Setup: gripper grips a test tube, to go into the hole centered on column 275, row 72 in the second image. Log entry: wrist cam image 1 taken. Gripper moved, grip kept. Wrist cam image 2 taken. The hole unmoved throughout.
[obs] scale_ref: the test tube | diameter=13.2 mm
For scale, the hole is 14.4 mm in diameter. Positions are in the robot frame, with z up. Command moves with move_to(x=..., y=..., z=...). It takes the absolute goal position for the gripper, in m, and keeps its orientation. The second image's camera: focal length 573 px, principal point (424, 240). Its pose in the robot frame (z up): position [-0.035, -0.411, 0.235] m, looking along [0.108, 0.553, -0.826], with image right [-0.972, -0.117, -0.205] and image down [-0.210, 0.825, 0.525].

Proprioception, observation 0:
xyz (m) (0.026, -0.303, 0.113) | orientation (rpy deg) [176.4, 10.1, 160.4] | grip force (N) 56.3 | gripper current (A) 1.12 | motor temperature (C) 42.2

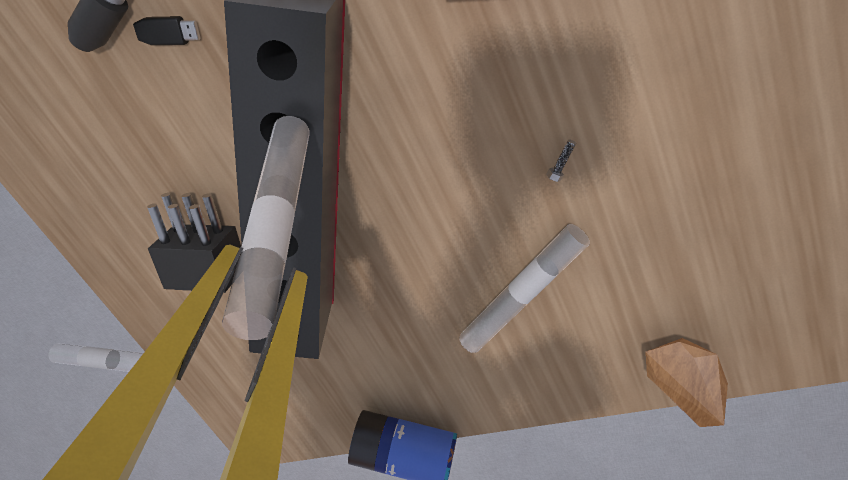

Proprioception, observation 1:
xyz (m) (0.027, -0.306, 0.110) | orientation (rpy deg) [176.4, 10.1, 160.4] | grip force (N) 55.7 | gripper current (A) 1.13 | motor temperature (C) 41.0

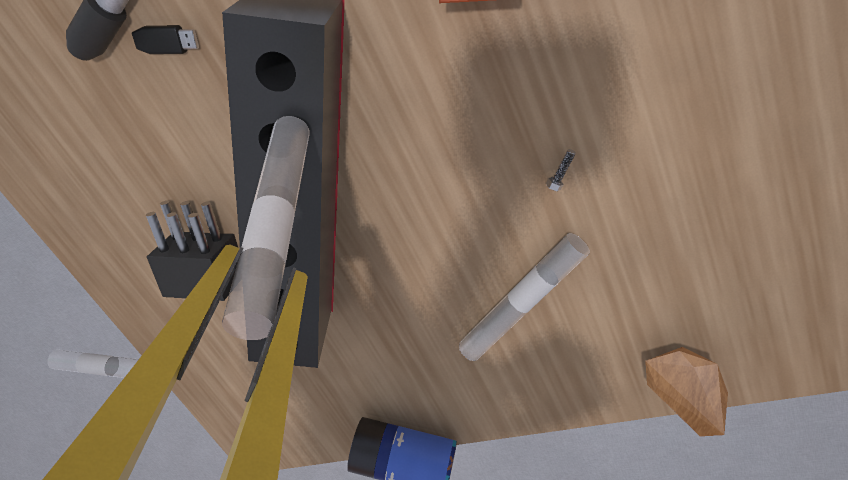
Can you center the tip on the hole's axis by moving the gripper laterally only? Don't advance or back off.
move_to(x=0.033, y=-0.326, z=0.111)
